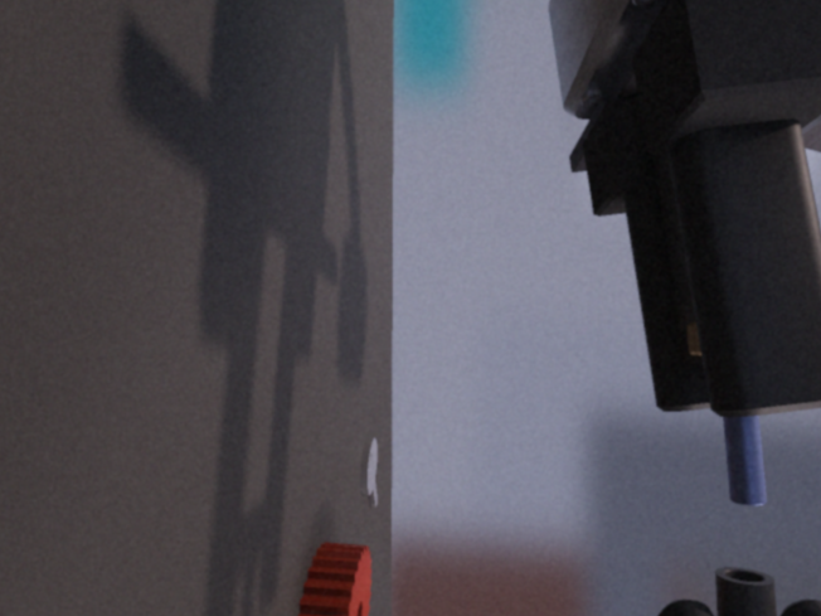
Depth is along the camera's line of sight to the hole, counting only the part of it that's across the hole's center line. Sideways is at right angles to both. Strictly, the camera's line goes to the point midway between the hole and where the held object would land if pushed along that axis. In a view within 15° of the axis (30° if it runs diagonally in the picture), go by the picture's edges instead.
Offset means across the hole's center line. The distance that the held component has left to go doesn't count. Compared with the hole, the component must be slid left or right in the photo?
Left
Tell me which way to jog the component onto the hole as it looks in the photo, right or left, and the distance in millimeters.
Left, 1 millimeter
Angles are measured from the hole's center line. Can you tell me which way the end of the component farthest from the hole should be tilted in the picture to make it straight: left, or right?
Right
